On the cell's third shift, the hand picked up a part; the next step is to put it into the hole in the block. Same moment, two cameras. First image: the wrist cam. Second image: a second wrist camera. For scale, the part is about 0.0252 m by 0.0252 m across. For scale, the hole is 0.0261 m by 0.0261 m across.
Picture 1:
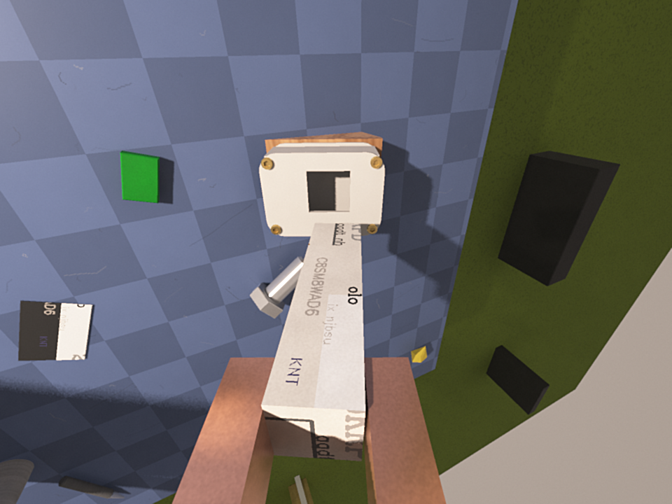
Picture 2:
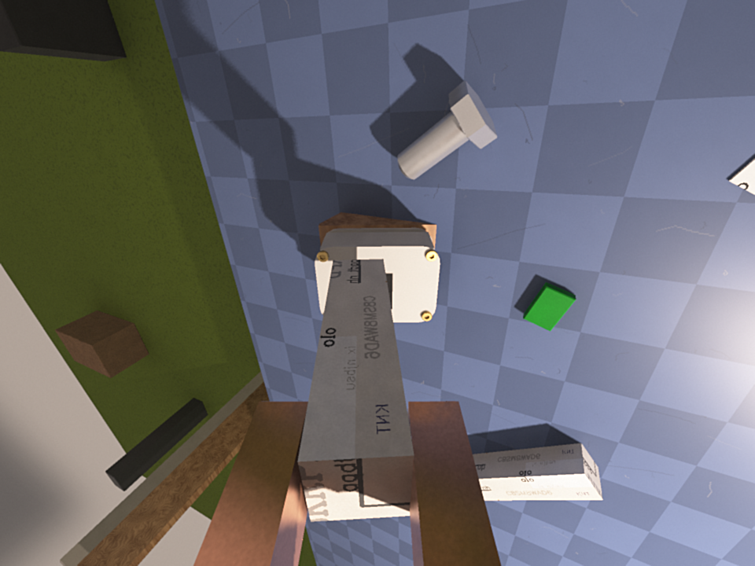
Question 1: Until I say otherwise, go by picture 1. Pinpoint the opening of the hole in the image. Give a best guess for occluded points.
[328, 192]
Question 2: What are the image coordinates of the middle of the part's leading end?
[337, 243]
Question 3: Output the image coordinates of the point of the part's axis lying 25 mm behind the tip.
[334, 267]
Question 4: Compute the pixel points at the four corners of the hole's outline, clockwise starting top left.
[306, 171], [350, 170], [349, 212], [308, 212]
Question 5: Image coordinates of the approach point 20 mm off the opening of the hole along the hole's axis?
[327, 204]
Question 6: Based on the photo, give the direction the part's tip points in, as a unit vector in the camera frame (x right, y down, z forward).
[0.06, -0.52, 0.85]
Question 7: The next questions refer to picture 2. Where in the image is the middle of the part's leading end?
[359, 281]
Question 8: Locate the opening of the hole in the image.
[371, 291]
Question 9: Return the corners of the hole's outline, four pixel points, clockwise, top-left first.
[349, 273], [392, 273], [392, 309], [351, 309]
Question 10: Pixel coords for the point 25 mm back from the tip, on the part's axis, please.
[359, 308]
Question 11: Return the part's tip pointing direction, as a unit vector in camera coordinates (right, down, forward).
[-0.05, -0.48, 0.87]
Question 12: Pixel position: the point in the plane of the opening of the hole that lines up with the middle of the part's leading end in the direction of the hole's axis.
[361, 260]
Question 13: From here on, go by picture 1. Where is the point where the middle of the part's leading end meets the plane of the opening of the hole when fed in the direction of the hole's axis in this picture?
[337, 224]
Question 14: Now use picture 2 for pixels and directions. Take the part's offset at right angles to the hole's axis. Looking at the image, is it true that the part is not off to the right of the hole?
Yes
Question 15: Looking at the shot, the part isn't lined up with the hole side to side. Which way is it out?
Left
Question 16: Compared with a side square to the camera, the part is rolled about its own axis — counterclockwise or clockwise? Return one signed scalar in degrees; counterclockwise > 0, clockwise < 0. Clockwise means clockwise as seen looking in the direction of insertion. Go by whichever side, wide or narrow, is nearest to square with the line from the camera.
+2
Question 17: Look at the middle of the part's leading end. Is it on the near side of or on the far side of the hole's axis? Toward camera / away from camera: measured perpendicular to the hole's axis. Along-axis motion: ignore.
Near side
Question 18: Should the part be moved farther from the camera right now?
Yes
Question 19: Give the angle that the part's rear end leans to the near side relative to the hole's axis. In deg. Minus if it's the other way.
0
